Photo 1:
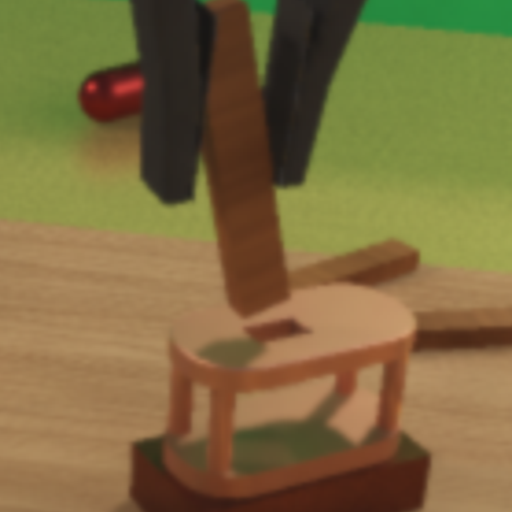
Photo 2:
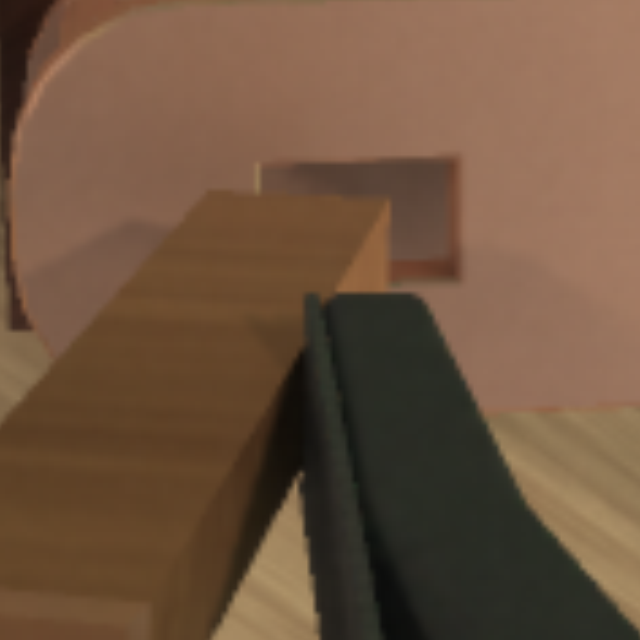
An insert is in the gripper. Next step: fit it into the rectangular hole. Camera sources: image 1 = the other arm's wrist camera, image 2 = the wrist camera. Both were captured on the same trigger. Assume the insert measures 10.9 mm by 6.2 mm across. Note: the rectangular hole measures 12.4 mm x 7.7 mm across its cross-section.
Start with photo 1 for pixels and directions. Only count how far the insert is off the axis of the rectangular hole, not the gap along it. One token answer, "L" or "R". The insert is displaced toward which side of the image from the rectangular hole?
L
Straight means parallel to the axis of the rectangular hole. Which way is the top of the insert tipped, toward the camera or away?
toward
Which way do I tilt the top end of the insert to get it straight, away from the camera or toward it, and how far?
Away from the camera, 8 degrees
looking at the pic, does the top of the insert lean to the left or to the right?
left
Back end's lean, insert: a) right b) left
b
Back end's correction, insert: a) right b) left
a
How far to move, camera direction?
2 mm away from the camera.
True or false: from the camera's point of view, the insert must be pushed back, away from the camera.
True
